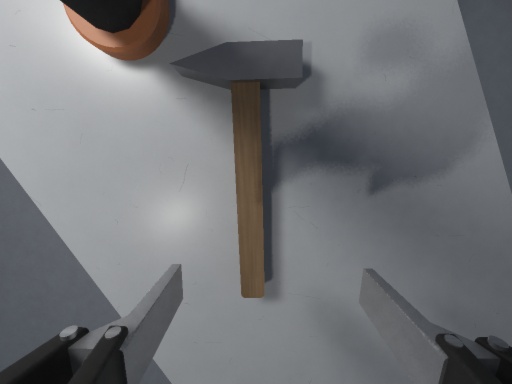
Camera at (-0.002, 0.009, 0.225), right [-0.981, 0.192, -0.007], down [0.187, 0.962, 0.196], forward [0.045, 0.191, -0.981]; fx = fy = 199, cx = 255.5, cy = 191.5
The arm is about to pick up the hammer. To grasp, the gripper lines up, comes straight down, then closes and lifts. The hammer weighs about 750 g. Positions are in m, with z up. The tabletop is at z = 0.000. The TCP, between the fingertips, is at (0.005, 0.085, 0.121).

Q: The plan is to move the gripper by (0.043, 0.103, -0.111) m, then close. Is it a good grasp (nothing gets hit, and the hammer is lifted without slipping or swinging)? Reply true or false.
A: false

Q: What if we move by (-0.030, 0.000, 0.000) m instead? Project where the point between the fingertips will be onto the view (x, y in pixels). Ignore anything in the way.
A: (321, 275)

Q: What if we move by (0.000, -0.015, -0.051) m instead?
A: (263, 227)
